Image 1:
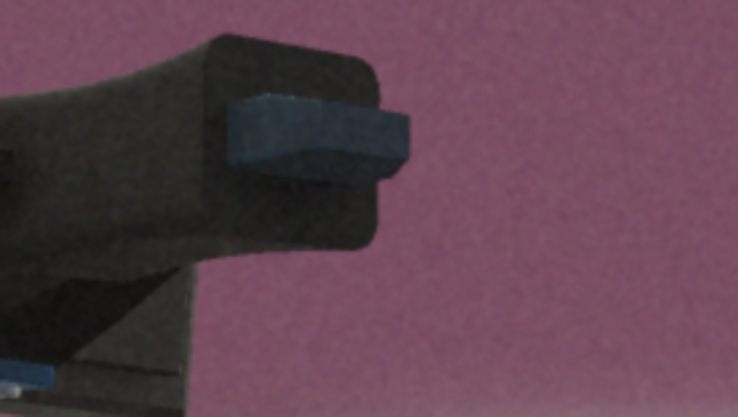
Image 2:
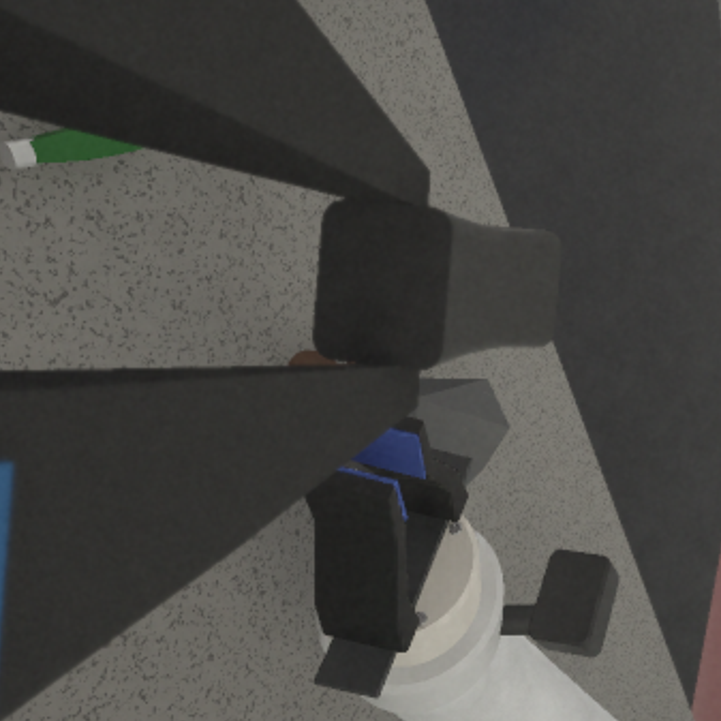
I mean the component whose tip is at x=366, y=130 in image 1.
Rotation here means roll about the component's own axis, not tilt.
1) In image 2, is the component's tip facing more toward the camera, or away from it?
Away
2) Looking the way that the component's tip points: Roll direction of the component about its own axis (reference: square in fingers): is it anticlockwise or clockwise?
Clockwise
